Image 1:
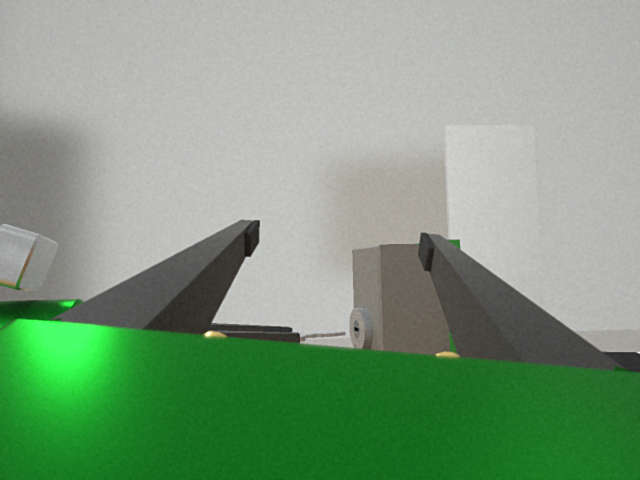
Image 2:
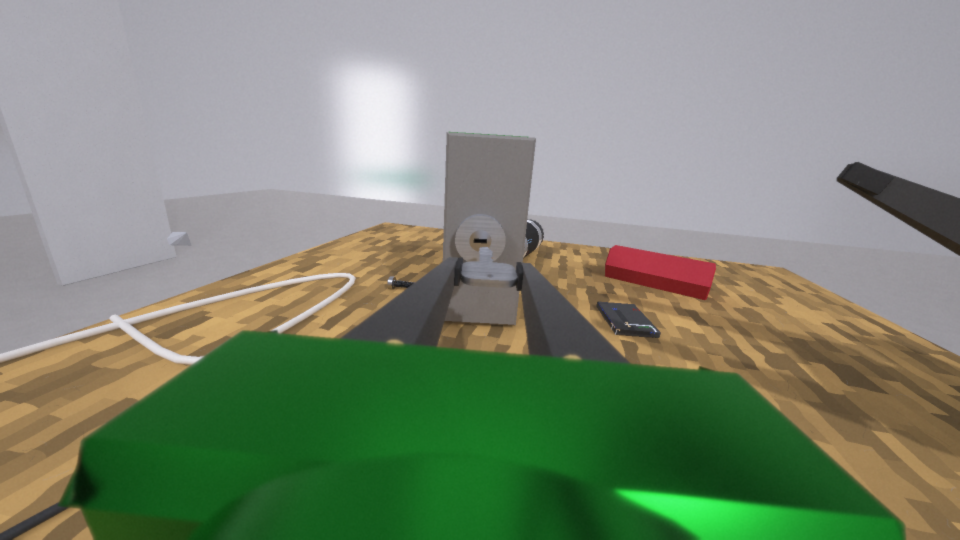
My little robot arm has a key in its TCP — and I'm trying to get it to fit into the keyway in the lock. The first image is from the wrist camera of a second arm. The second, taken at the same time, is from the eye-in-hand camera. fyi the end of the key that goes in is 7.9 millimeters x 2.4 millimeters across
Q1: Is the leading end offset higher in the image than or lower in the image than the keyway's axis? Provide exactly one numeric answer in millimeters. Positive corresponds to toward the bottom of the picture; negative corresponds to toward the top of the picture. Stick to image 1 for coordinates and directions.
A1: 2.5

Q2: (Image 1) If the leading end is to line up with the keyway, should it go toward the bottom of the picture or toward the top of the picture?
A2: up

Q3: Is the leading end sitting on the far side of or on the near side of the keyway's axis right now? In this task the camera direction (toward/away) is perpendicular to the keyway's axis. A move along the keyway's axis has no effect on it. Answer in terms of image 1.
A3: near side

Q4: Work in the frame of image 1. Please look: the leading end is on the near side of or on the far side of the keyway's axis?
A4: near side
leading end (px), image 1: (345, 333)
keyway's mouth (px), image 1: (356, 329)
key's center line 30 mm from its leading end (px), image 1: (306, 336)
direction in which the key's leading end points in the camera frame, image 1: [0.96, 0.00, 0.29]
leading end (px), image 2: (485, 248)
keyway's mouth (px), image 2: (480, 241)
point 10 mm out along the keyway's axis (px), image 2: (480, 245)
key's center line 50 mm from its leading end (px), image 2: (489, 277)
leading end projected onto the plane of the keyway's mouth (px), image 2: (485, 244)
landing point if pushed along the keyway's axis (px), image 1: (358, 332)
